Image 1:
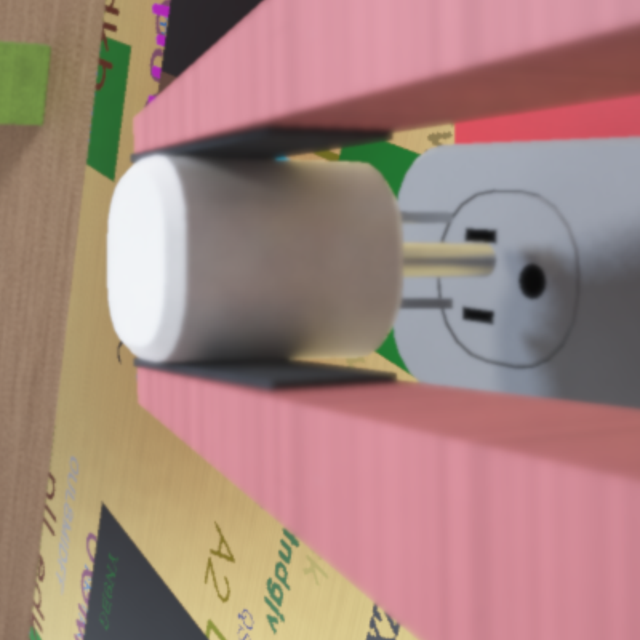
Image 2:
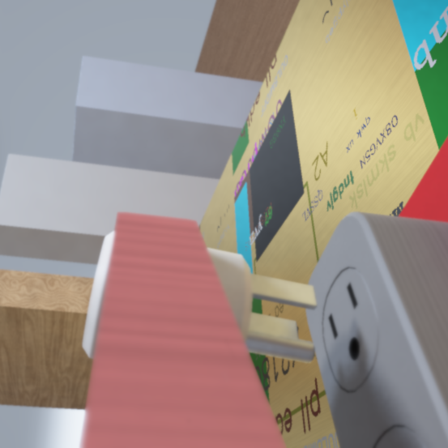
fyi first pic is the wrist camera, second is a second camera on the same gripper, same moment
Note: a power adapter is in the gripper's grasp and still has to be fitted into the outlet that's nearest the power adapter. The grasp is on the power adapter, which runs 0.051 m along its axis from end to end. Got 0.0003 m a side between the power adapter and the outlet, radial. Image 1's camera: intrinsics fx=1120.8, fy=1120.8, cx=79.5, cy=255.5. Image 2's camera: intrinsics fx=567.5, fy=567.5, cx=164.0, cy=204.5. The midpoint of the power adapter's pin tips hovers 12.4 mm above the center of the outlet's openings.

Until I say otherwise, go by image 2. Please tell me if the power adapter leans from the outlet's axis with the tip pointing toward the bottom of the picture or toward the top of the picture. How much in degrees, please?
down, 6 degrees
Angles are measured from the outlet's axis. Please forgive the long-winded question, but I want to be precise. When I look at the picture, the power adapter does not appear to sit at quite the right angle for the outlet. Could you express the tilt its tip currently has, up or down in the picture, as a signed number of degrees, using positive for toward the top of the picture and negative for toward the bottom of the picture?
-6°
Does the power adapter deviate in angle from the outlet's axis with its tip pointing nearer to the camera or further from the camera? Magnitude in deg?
nearer, 4 degrees
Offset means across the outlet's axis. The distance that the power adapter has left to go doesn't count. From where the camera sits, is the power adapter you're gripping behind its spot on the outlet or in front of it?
In front
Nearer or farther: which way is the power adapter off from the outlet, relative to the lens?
Nearer
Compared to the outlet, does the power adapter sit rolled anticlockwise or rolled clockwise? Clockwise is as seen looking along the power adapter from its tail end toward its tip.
anticlockwise
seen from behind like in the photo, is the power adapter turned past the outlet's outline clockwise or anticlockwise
anticlockwise
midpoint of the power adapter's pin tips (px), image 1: x=462, y=260
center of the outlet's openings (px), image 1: x=503, y=278
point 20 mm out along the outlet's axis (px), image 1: x=398, y=281
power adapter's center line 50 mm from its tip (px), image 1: x=139, y=258
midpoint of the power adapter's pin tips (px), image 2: x=308, y=332
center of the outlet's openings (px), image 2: x=347, y=328
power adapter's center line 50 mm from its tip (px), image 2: x=97, y=291
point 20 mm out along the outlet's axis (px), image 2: x=269, y=321
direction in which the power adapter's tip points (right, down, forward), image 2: [0.98, 0.20, 0.05]
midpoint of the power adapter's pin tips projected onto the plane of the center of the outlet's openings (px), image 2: x=358, y=336
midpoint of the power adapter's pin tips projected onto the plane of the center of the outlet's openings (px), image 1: x=527, y=259
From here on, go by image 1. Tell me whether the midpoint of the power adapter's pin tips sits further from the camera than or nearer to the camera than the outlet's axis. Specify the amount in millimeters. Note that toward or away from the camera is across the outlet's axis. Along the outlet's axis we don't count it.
nearer, 5 mm
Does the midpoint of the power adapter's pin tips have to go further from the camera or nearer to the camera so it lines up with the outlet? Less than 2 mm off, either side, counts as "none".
further
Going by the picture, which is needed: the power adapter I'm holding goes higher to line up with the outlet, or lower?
lower
